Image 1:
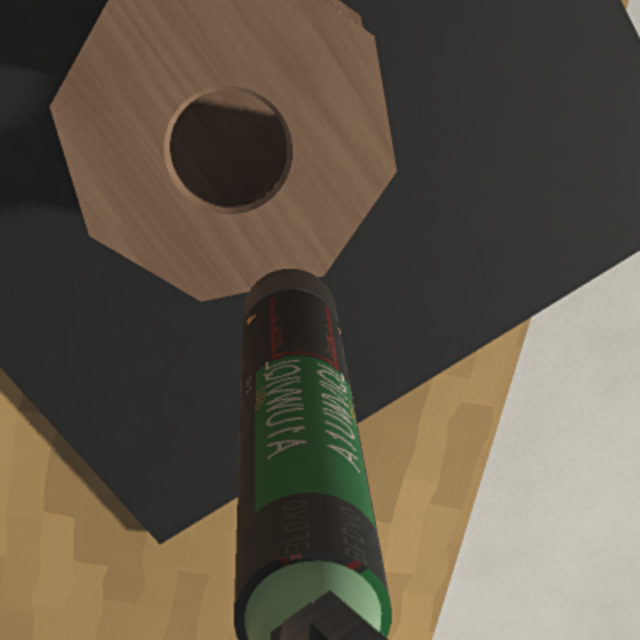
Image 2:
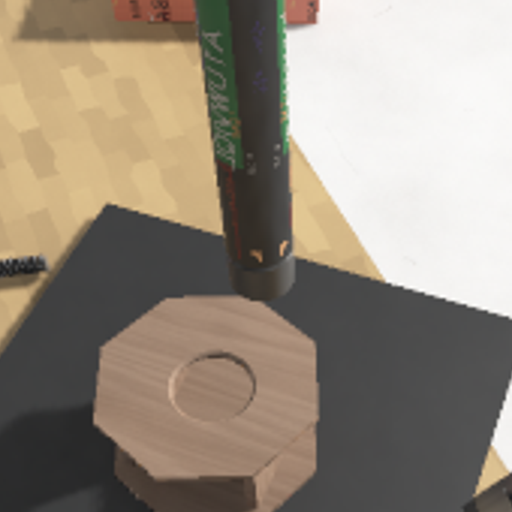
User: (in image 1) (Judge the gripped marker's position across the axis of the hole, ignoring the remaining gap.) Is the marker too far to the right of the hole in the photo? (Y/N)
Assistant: Y

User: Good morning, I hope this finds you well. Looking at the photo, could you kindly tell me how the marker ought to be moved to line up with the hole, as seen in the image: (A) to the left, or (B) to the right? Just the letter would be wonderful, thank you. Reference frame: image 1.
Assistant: A

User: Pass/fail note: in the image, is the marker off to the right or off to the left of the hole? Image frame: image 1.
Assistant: Off to the right

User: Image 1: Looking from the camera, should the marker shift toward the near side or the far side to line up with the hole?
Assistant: Near side
